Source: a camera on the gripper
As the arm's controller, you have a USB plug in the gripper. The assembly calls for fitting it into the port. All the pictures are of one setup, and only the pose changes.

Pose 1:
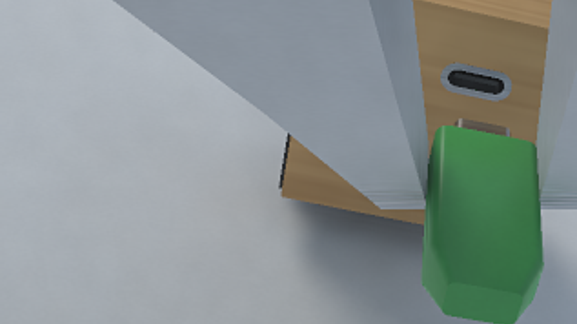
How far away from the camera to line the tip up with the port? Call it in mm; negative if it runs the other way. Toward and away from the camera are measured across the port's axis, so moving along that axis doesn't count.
-2.7
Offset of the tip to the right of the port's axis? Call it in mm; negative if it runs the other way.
0.8
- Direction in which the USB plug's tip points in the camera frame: [0.00, -0.66, 0.75]

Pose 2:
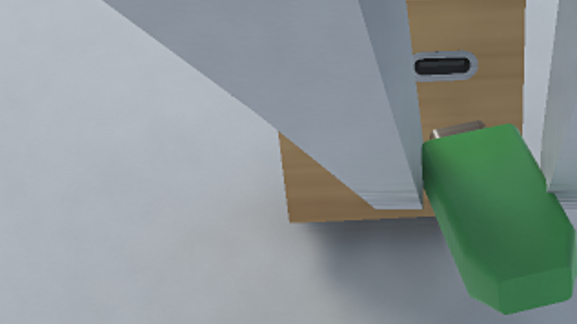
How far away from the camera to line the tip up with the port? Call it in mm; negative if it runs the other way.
-4.3
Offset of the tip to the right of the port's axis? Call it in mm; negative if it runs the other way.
0.9
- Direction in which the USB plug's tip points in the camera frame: [-0.25, -0.61, 0.75]

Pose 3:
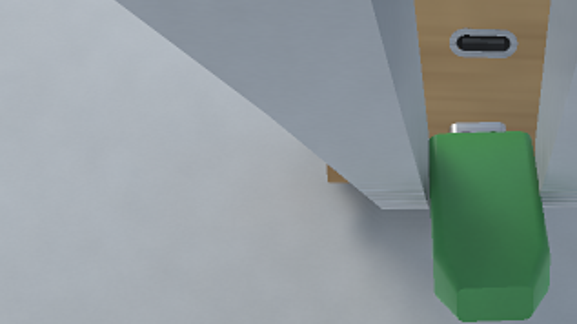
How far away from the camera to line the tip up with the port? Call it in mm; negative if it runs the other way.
-1.4
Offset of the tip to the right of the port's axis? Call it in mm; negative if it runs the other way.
-1.3
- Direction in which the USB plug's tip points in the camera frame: [-0.06, -0.66, 0.75]

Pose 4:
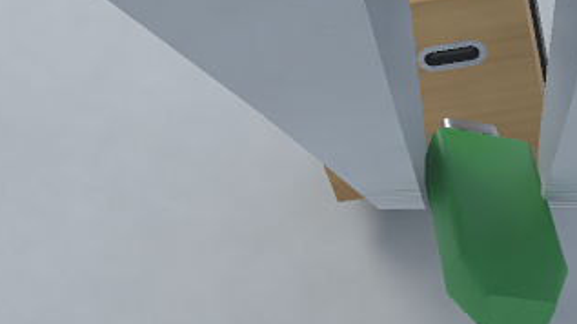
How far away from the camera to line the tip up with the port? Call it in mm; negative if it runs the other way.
0.4
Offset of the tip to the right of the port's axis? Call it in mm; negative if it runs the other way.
2.1
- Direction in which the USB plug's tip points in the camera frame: [-0.15, -0.70, 0.70]

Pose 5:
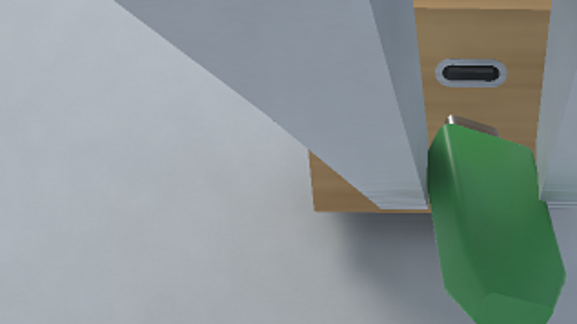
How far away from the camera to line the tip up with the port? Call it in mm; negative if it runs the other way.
-1.9
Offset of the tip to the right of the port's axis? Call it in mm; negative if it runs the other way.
0.1
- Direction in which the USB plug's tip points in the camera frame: [-0.13, -0.70, 0.70]

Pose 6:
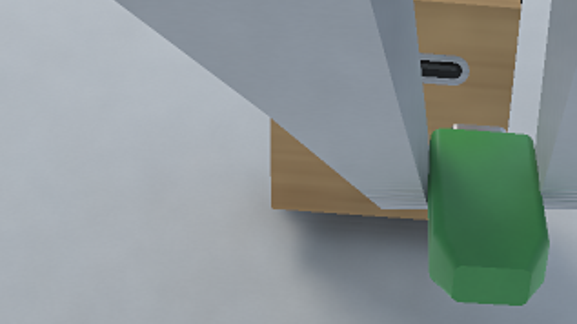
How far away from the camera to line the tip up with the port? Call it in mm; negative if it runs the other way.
-2.1
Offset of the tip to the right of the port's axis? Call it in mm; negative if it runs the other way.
6.7
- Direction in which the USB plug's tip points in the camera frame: [-0.04, -0.60, 0.80]

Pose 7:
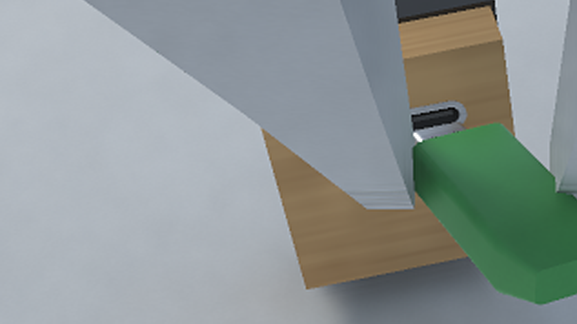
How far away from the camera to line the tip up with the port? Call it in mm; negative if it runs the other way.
3.7
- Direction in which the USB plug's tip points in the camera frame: [-0.43, -0.57, 0.70]

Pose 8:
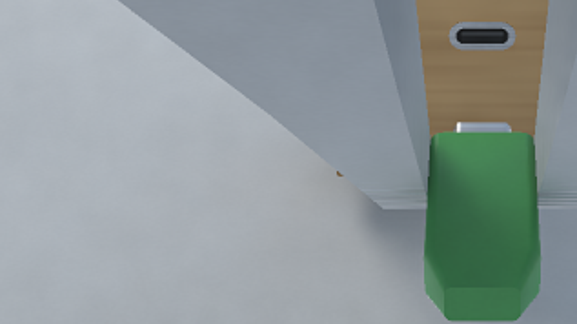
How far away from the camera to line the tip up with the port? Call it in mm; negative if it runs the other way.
0.0
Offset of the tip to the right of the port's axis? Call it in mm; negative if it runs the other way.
0.0
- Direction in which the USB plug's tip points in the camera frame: [0.00, -0.66, 0.75]
